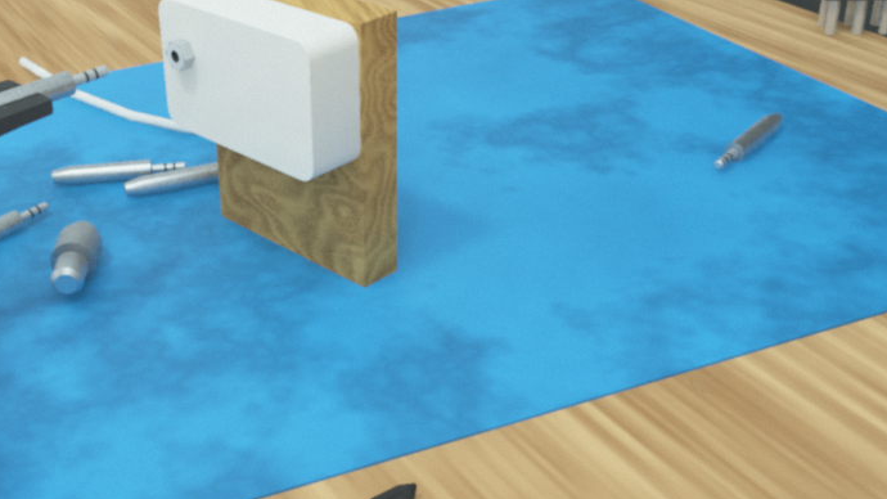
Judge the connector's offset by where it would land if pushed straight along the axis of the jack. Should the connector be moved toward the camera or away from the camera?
away from the camera
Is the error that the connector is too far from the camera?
No
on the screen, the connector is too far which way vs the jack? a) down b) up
b
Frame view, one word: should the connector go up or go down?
down
